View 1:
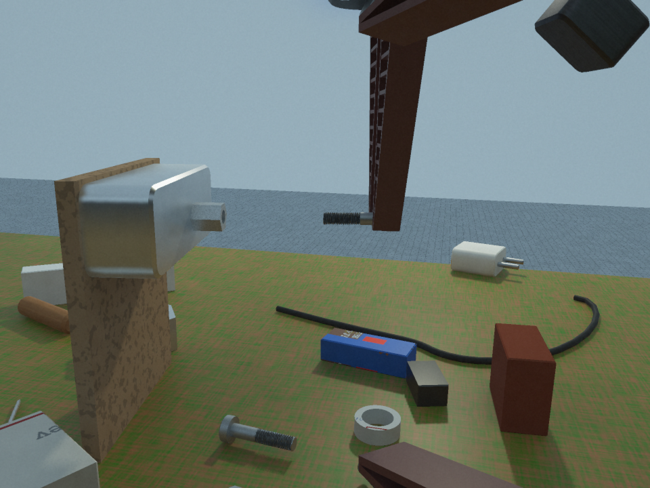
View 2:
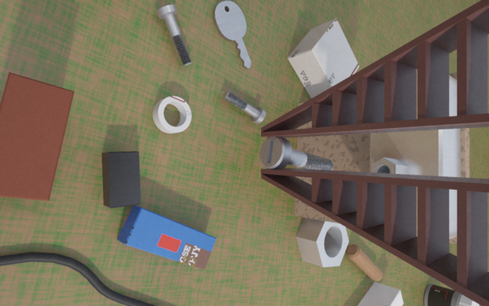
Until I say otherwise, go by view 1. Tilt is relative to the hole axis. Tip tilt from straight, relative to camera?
6° away from the camera.
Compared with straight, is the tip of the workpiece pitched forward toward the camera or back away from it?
The tip is pitched back away from the camera.
